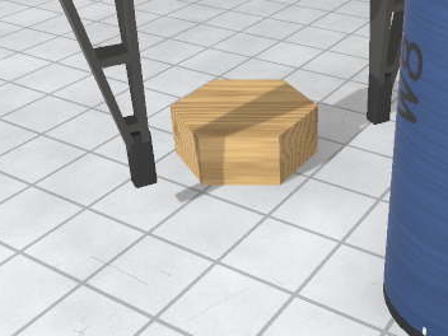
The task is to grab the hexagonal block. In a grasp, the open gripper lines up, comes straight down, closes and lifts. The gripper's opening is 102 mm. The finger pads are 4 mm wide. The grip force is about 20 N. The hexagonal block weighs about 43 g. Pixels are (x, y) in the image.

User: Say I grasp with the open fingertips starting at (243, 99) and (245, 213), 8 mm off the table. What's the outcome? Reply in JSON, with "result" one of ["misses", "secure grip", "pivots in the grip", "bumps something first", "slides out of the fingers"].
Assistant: {"result": "secure grip"}
